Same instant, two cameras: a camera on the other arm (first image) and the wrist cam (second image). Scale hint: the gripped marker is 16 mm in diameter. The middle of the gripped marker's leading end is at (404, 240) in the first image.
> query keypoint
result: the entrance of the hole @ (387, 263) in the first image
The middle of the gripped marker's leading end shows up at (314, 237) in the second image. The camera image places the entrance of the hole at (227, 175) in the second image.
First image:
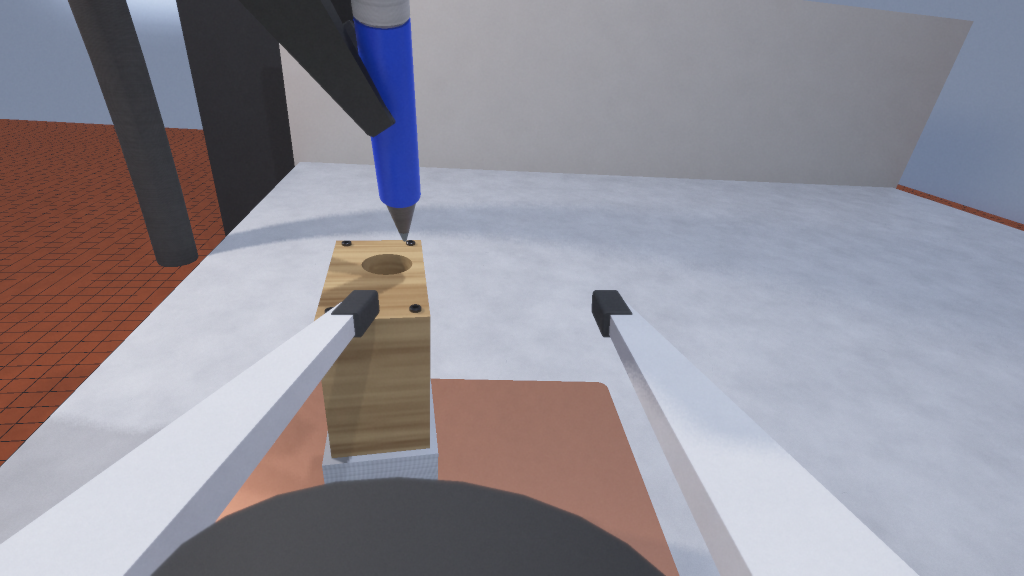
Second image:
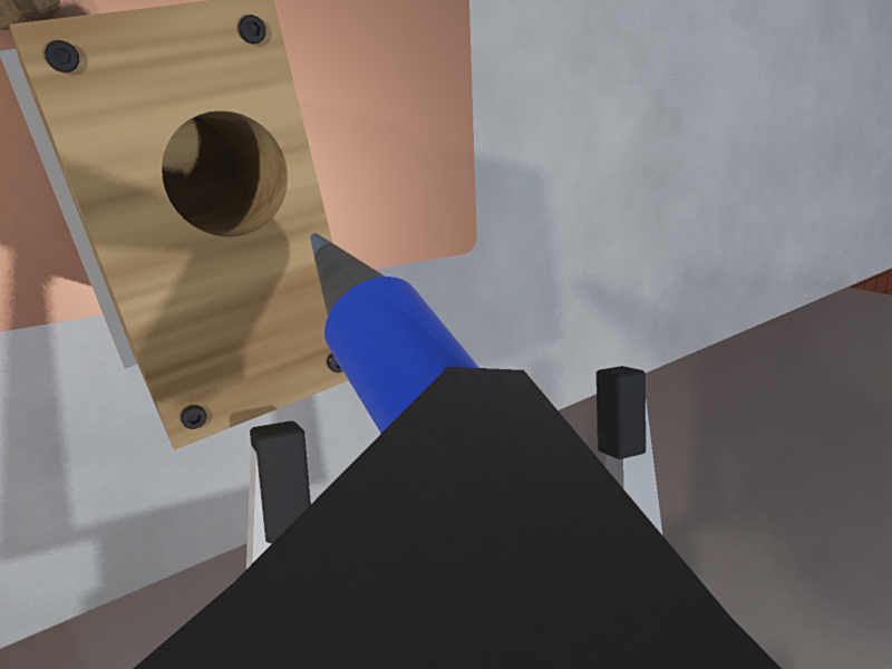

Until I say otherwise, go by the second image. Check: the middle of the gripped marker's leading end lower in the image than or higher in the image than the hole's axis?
lower
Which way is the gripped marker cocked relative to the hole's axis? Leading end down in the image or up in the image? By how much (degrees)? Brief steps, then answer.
Leading end at (314, 237)
30 mm back along its center line: (386, 338)
If it were straight, that would be at (387, 264)
The difference has a component of 73.7 px down in the image
At about 6.88 px/mm, that's 73.7 / 6.88 = 10.7 mm
Its rear end leans asin(10.7 / 30) = 21° that way, so its leading end points up in the image
Final answer: up, 21°
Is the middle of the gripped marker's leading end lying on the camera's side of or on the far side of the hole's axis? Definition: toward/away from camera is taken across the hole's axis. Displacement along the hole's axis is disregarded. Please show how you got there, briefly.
The second image: leading end at (314, 237), hole at (227, 175)
The first image: leading end at (404, 240), hole at (387, 263)
Let g be the gap along the axis, d the offset away from the second image's camera, and s the offset downward in the second image
s ≈ 6.1 mm
In the second image it looks 15.9 mm out along the axis: 0.23 g + 0.97 d - 0.1 s = 15.9
In the first image it looks 9.9 mm out along the axis: 0.91 g - 0.23 d - 0.35 s = 9.9
Solving: g = 16.5 mm, d = 13.1 mm
Final answer: far side
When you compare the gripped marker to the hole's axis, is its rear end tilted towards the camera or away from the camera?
away
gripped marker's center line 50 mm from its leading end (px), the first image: (394, 139)
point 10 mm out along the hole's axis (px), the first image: (386, 244)
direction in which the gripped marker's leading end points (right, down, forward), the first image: [-0.10, 0.63, 0.77]
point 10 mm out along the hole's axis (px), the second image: (241, 178)
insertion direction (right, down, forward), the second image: [-0.51, -0.25, 0.82]
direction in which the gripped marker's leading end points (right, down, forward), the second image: [-0.48, -0.60, 0.64]
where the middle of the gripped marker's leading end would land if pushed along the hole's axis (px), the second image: (285, 226)
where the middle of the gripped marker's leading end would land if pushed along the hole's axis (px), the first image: (405, 274)
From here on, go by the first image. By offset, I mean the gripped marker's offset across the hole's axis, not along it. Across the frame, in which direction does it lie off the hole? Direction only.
right
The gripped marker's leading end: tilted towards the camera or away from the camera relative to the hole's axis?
away
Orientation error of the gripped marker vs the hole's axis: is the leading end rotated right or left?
right
